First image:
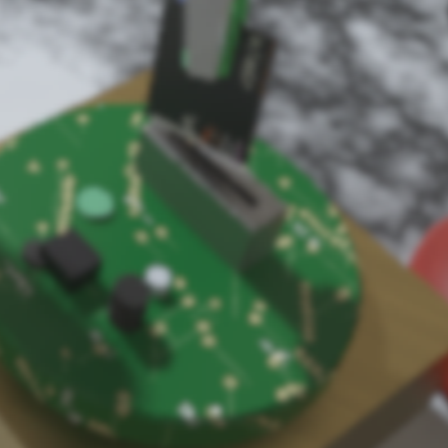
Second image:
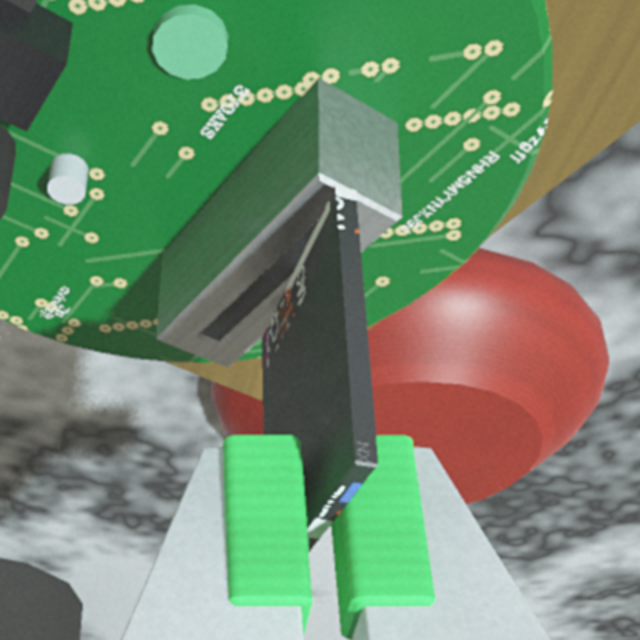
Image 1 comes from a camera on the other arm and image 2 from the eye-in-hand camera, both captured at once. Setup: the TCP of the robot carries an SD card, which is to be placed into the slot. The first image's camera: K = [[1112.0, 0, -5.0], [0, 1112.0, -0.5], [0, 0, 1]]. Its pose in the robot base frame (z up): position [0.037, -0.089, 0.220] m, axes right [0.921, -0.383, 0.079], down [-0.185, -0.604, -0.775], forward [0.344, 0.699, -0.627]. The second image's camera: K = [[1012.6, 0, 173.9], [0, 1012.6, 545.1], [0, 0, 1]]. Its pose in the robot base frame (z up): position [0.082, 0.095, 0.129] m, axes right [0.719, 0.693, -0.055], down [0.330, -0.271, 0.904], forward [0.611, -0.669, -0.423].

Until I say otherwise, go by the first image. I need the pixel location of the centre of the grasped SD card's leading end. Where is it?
[195, 138]
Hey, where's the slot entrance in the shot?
[213, 165]
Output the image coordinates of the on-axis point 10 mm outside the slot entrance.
[223, 131]
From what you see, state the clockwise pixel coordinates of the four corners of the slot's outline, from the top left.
[168, 131], [177, 126], [261, 201], [252, 207]
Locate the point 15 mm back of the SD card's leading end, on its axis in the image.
[206, 83]
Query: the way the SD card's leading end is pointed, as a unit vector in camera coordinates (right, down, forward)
[-0.05, 0.80, 0.59]
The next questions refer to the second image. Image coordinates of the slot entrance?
[267, 286]
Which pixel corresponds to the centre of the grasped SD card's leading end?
[304, 270]
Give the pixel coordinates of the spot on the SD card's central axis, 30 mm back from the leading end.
[315, 511]
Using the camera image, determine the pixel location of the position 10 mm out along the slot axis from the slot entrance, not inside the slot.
[266, 358]
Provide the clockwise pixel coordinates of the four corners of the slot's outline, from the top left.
[200, 336], [326, 216], [347, 227], [219, 344]
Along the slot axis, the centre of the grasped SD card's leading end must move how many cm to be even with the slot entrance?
0.2 cm
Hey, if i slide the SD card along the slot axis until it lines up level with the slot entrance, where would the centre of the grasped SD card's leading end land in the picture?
[304, 255]
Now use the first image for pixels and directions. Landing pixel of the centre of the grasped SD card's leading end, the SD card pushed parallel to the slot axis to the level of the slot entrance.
[193, 145]
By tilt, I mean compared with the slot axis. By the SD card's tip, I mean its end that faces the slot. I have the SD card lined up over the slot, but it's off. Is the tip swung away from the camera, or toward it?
Toward the camera.
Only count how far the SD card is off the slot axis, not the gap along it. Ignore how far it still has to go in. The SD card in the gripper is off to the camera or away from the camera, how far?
Away from the camera, 4 mm.
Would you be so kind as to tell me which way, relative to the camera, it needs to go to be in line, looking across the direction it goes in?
Toward the camera
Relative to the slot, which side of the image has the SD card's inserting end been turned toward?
Right
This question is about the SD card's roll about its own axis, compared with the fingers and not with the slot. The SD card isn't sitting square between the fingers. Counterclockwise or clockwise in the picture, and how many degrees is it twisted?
Clockwise, 13.2°
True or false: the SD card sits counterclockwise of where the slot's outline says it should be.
True.
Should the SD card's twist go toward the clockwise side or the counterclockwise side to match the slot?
clockwise
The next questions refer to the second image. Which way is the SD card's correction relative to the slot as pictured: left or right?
Left
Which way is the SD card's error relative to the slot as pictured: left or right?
Right
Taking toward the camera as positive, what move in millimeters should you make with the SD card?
-5 mm
